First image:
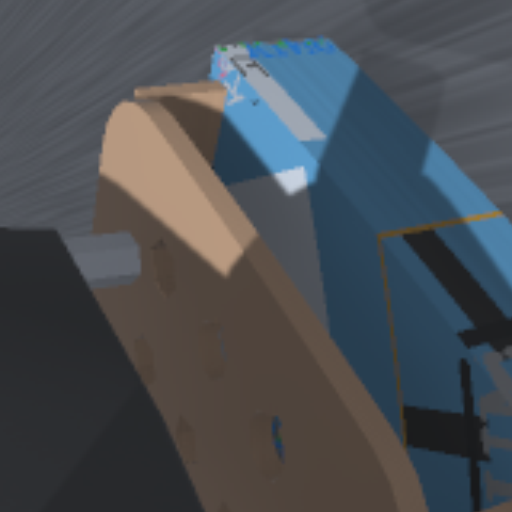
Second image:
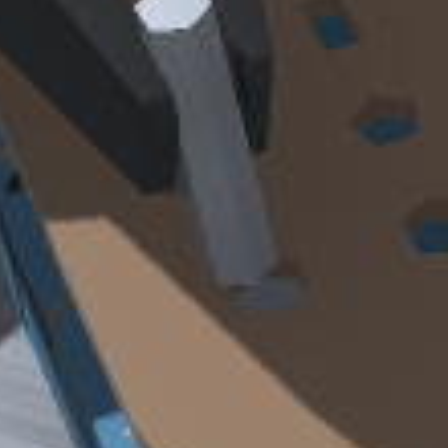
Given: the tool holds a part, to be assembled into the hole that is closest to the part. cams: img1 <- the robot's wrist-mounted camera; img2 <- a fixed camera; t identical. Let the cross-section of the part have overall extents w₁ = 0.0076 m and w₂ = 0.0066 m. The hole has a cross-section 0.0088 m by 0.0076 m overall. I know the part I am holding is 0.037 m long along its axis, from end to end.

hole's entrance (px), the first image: [163, 268]
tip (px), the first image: [130, 257]
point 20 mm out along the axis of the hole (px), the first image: [33, 290]
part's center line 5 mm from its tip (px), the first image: [98, 261]
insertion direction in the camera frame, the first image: [0.96, -0.15, 0.23]
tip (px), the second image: [241, 260]
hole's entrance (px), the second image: [268, 283]
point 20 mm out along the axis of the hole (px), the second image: [249, 149]
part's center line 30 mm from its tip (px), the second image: [186, 56]
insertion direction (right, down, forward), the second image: [0.10, 0.72, 0.69]
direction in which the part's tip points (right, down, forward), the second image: [0.18, 0.70, 0.69]
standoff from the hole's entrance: 5.4 mm
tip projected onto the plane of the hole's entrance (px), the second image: [246, 295]
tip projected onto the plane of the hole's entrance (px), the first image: [163, 252]
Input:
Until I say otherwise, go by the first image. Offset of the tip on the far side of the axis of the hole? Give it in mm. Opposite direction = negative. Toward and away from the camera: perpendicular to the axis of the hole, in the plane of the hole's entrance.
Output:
-1.4
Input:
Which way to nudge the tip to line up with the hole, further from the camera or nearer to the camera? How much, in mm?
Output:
further, 1.4 mm
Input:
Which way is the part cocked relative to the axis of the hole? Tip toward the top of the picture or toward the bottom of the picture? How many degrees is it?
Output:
down, 2°
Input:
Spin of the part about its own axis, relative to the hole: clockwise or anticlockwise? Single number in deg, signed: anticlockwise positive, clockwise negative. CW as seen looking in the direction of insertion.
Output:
5
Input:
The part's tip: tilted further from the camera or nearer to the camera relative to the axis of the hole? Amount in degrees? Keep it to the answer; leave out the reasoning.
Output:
further, 4°
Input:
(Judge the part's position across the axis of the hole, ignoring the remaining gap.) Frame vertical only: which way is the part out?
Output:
Toward the top
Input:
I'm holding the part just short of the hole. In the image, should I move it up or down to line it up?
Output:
down
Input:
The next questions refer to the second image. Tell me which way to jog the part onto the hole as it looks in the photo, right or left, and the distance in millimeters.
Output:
Right, 2.4 millimeters
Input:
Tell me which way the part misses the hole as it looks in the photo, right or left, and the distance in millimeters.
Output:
Left, 2.4 millimeters
